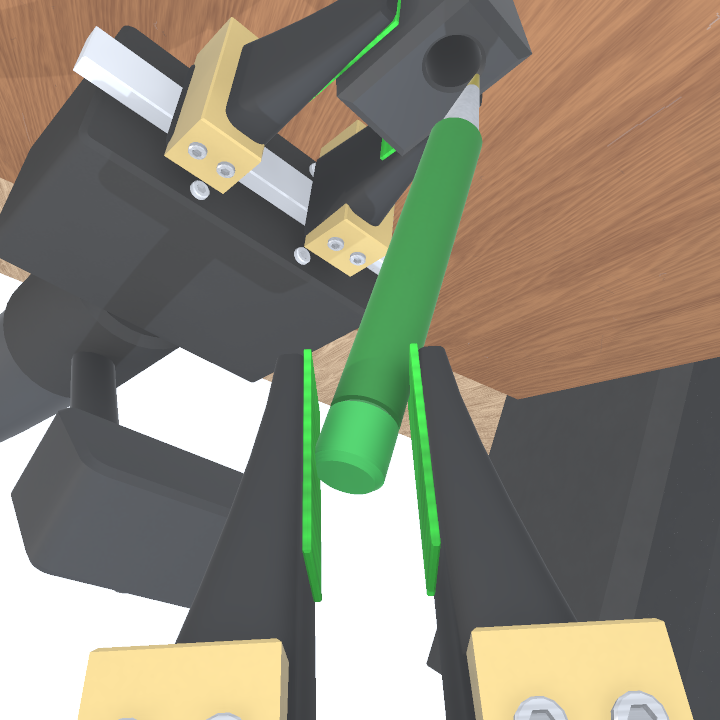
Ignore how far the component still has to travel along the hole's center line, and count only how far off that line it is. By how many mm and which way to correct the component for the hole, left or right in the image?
4.0 mm left
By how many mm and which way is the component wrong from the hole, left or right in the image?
4.0 mm right
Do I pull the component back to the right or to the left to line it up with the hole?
left
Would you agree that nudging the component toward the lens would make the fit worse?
No
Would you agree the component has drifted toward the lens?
No
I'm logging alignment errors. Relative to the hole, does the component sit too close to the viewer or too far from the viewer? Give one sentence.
It sits too far from the viewer.
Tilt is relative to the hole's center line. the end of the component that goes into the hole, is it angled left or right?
right
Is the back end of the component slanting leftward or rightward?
It slants leftward.
